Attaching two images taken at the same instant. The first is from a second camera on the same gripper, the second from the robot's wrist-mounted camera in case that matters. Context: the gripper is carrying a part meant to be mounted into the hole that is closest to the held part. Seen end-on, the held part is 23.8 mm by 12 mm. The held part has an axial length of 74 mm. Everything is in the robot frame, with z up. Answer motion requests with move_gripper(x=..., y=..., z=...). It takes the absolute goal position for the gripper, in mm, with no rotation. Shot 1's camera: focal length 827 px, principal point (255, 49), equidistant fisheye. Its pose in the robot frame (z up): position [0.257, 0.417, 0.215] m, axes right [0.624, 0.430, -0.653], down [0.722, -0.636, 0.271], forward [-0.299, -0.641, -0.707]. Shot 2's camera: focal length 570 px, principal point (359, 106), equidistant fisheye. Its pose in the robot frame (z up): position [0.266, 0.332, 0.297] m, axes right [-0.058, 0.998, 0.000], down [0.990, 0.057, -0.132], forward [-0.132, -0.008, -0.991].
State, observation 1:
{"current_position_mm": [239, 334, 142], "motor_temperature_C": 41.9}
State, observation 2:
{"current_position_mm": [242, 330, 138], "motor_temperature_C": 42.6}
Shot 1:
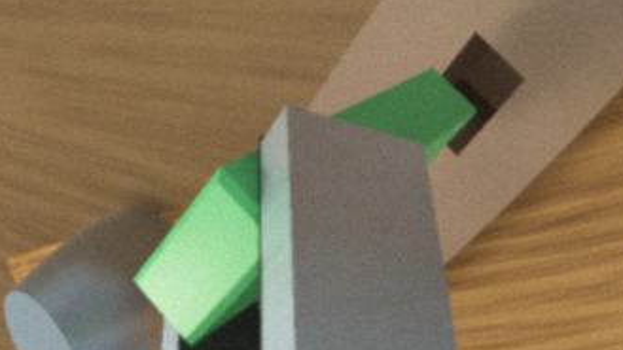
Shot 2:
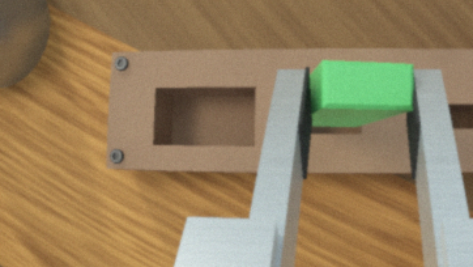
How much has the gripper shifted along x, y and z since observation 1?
[3, -4, -4]
